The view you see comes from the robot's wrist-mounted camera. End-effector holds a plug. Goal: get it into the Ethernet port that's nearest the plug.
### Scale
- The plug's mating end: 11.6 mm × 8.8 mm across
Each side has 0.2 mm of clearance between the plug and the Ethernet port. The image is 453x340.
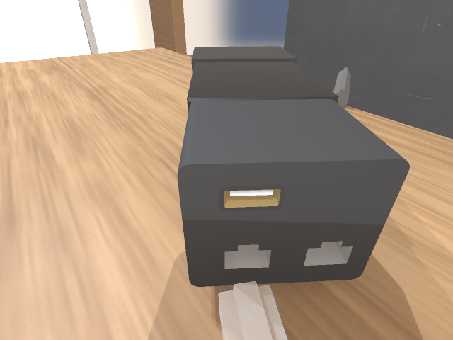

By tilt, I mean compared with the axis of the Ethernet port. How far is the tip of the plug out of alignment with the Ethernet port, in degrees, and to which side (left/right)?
6 degrees, left
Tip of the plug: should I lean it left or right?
Right.
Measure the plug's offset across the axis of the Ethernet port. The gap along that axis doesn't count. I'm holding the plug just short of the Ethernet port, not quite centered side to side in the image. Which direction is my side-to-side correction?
Rightward.
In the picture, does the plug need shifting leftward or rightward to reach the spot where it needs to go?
It needs shifting rightward.
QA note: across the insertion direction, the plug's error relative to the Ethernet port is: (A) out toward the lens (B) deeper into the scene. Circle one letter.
A
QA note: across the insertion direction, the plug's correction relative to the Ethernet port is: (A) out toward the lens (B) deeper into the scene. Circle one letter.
B
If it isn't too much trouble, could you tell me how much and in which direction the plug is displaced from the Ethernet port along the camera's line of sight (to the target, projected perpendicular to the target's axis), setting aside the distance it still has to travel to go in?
0.9 mm toward the camera
